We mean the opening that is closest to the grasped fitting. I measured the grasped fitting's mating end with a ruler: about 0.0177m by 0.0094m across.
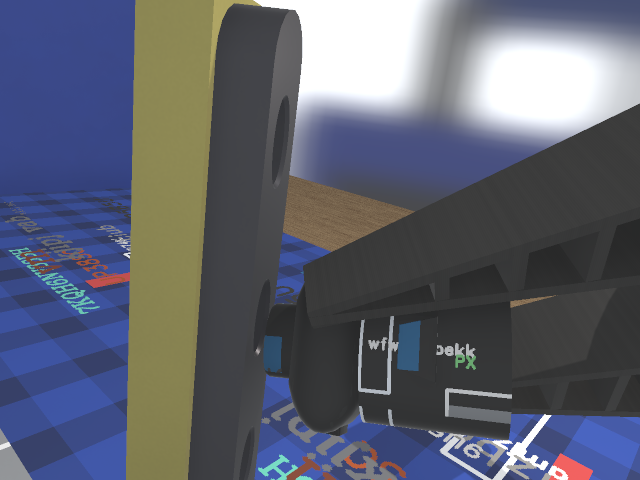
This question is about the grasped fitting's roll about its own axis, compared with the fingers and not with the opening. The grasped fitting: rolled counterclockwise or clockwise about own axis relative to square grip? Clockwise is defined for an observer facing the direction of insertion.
Counterclockwise
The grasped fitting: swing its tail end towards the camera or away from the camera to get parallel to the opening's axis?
Away
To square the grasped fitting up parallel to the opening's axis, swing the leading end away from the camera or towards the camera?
Towards
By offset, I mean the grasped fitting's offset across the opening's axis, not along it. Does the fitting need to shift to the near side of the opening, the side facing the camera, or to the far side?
near
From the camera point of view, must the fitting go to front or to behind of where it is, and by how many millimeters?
To front, 4.1 mm
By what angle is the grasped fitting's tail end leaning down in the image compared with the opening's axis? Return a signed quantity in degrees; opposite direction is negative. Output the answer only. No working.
-7
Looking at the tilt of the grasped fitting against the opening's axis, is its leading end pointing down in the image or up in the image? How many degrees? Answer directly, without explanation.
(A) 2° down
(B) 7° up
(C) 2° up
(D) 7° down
D
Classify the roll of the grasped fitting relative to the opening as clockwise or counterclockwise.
Clockwise
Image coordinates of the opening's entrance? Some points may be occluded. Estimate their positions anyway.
(262, 318)
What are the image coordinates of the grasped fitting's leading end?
(271, 338)
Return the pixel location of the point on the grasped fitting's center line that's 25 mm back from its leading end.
(373, 347)
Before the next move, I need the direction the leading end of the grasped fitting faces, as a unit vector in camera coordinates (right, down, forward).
[-0.96, -0.02, 0.29]
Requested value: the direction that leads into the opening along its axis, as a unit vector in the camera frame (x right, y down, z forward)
[-0.97, -0.18, 0.14]
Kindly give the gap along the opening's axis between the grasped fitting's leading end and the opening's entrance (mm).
2.5 mm
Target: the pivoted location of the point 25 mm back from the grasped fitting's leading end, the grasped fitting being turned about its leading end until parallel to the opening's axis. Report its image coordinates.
(373, 360)
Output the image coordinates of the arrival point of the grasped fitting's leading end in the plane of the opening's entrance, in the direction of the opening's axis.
(261, 336)
